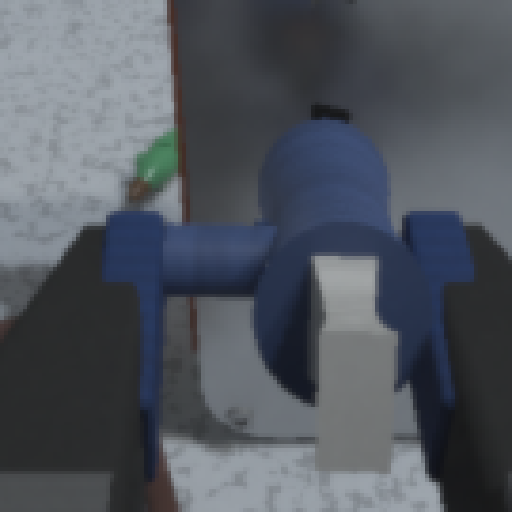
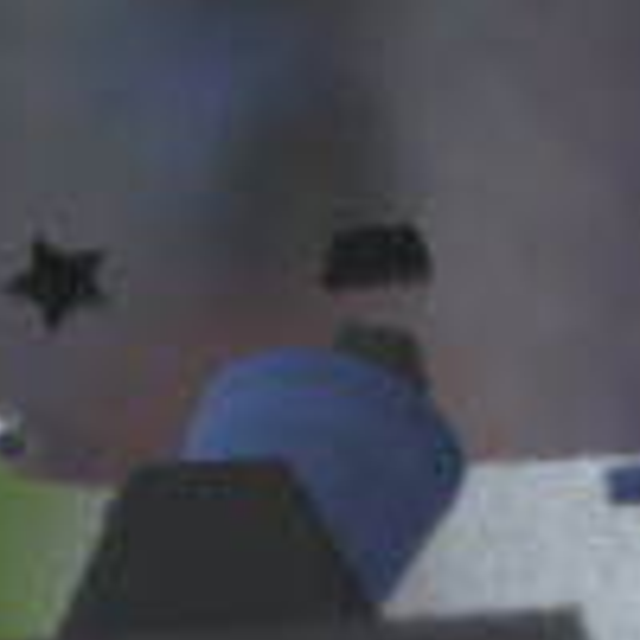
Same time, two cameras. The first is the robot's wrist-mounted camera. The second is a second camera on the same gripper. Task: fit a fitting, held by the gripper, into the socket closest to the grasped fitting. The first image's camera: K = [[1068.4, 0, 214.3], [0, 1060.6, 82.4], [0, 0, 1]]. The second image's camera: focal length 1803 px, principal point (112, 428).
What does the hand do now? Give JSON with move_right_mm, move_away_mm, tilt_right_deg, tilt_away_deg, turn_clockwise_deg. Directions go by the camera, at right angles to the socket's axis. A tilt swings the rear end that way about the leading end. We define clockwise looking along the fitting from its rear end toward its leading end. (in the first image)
{"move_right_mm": 1.9, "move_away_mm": 0.6, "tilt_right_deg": -1, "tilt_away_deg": 21, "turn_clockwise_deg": -2}
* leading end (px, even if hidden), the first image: (319, 166)
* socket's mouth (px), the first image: (329, 128)
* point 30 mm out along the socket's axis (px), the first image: (356, 305)
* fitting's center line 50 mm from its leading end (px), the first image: (350, 372)
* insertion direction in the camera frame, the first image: [0.00, -0.55, 0.83]
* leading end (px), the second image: (379, 351)
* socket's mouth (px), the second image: (376, 259)
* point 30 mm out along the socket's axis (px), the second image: (410, 561)
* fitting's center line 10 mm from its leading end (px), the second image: (328, 450)
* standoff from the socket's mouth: 7.8 mm
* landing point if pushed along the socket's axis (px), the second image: (372, 284)
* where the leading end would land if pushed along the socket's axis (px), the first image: (314, 127)
